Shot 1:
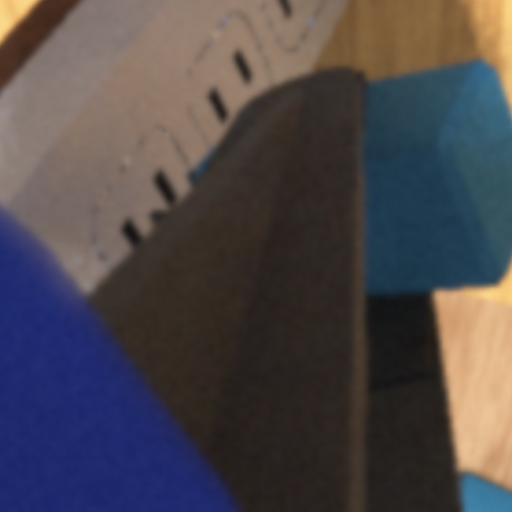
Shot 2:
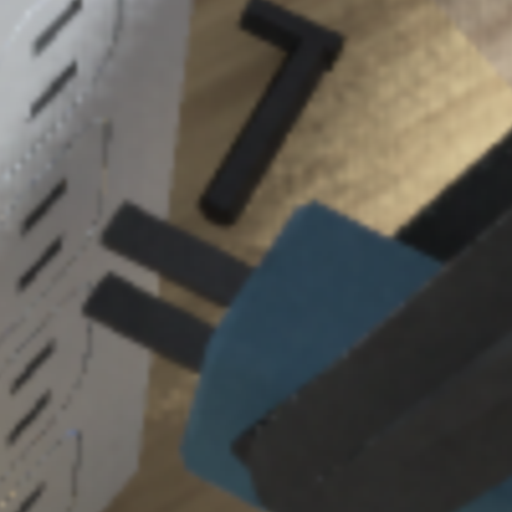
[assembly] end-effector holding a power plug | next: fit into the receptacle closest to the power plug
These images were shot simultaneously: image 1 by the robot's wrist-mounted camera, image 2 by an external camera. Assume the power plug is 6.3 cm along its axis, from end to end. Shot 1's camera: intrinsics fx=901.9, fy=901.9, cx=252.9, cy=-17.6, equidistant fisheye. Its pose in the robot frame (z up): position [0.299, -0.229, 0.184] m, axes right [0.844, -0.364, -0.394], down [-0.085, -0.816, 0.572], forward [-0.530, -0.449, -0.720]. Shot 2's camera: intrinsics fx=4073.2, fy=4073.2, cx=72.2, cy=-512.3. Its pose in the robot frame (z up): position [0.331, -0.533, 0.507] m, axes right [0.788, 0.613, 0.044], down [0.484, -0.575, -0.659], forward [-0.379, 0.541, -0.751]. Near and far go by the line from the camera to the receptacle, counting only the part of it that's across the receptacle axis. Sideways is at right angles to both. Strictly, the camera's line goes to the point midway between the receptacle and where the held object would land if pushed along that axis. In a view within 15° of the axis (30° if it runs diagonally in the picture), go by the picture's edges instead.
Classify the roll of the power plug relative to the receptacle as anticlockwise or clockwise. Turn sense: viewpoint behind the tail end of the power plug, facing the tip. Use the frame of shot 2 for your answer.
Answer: Clockwise

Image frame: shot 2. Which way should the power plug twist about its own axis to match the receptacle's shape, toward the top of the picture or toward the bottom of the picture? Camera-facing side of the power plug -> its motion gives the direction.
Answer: Down

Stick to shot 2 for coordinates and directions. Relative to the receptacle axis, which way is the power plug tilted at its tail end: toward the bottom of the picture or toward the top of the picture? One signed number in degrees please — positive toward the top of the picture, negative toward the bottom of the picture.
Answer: 7

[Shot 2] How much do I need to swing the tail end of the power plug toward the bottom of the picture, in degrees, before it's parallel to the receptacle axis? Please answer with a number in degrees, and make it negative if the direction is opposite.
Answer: 7

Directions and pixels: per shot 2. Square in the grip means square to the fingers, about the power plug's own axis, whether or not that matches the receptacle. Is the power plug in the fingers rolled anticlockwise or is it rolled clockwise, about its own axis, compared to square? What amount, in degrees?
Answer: Anticlockwise, 6°

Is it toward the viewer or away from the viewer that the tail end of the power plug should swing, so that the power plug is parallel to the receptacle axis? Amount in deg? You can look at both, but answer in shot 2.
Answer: Toward, 5°

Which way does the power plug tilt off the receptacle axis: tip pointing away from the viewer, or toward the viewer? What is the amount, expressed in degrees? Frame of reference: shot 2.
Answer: Toward, 5°

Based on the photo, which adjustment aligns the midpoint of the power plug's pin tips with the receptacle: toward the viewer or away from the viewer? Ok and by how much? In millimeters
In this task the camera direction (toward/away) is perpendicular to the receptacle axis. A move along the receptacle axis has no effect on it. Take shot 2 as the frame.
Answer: Toward, 1.1 mm

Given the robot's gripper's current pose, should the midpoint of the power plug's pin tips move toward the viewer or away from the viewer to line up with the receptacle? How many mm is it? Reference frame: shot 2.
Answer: Toward, 1.1 mm
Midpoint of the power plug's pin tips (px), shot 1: (175, 206)
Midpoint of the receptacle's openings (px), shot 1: (150, 212)
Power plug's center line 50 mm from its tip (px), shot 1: (421, 180)
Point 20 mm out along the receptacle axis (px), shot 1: (239, 219)
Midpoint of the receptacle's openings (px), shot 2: (42, 235)
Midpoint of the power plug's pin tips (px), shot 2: (101, 256)
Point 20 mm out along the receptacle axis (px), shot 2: (181, 333)
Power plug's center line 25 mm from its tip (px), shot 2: (294, 357)
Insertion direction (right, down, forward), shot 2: [-0.79, -0.48, 0.38]
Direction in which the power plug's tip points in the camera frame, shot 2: [-0.87, -0.40, 0.27]
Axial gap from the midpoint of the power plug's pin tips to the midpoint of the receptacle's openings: 6.9 mm
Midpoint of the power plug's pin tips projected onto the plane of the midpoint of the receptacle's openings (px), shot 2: (54, 223)
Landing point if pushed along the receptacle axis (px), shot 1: (145, 204)

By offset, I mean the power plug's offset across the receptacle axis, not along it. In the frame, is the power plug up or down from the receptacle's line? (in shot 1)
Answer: It's up from the line in the frame.

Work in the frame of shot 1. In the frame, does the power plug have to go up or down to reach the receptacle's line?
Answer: It has to go down in the frame.
